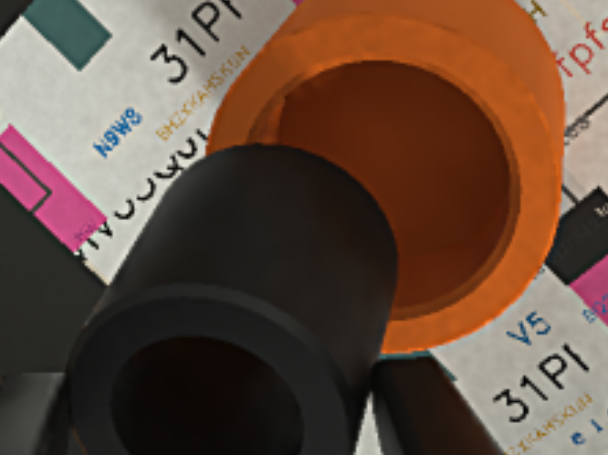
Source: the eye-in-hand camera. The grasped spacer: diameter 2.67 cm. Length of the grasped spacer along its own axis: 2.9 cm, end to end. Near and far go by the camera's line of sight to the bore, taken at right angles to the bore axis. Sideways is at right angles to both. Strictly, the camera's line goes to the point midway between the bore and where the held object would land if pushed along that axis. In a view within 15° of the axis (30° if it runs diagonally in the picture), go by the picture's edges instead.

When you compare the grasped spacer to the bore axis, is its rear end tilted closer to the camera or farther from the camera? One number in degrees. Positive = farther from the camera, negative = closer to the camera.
5.8

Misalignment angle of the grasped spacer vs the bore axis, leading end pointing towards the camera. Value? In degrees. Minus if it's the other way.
5.8
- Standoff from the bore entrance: 5 mm
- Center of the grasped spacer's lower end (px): (272, 259)
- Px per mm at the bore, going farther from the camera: 9.0

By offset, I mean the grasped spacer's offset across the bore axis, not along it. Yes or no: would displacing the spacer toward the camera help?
Yes
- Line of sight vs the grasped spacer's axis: 31.2 degrees
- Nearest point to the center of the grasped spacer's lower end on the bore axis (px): (370, 207)

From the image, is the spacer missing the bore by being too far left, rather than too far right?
Yes
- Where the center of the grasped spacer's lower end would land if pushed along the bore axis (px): (281, 243)
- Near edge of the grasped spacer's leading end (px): (320, 155)
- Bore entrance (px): (376, 192)
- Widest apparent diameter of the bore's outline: 264 px
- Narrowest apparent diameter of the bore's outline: 246 px
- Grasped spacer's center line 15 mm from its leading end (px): (241, 334)
